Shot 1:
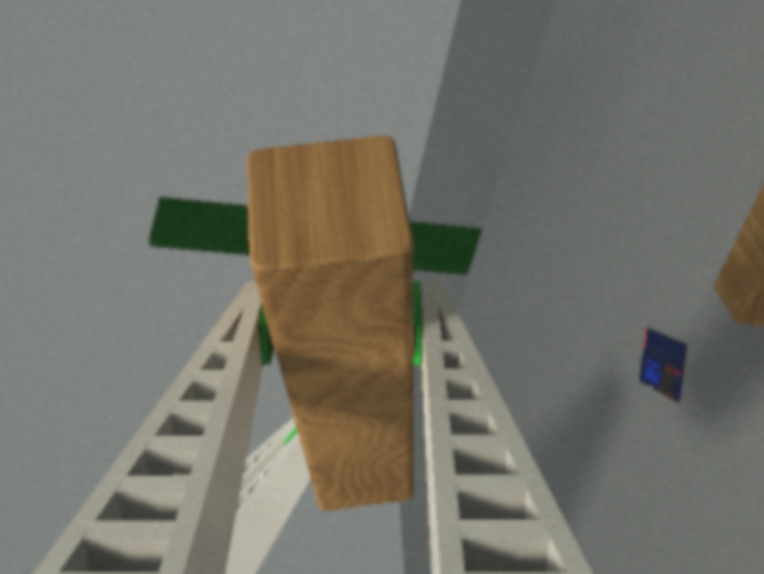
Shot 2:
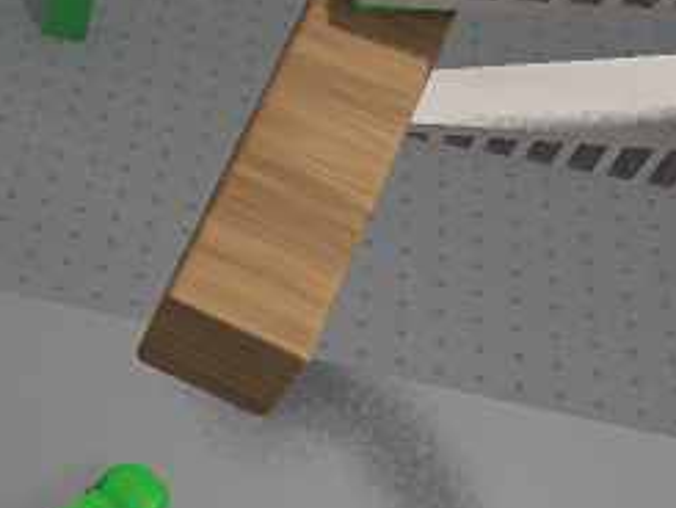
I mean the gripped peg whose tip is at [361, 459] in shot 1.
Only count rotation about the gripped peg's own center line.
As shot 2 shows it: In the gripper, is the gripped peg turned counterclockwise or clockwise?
clockwise
